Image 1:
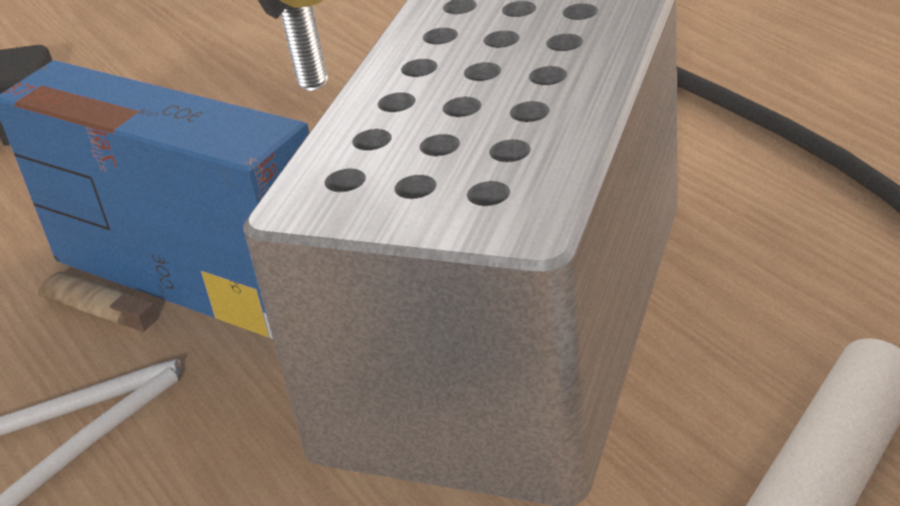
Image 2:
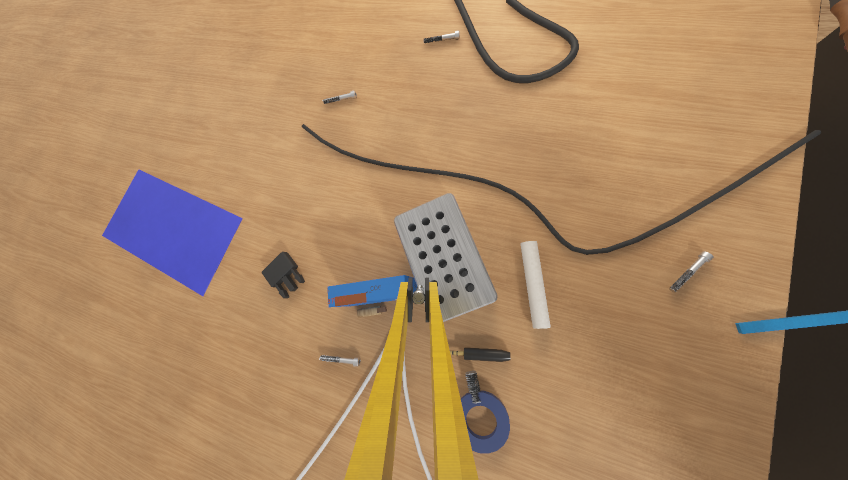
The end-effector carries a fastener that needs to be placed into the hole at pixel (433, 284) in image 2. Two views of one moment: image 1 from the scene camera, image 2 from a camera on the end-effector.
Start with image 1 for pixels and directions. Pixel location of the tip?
(312,80)
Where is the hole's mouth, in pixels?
(371,139)
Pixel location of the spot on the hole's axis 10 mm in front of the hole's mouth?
(362,85)
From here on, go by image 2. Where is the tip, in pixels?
(420,288)
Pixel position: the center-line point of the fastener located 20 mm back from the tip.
(419,293)
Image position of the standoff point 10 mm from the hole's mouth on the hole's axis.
(431,283)
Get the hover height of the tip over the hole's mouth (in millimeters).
11
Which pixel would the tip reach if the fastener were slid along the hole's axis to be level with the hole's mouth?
(423,289)
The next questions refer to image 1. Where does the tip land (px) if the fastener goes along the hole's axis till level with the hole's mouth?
(324,137)
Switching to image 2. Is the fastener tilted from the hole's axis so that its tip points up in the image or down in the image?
Up
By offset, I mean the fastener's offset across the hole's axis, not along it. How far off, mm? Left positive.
8 mm
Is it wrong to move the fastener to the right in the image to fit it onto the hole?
No
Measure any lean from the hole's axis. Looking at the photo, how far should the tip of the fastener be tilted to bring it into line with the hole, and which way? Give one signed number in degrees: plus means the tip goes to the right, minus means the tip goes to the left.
11°
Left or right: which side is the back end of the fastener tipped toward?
Right
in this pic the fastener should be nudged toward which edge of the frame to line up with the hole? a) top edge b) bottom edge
a
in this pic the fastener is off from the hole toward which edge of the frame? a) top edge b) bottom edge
b
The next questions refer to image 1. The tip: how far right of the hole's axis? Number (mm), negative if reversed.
-7
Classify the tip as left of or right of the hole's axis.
Left
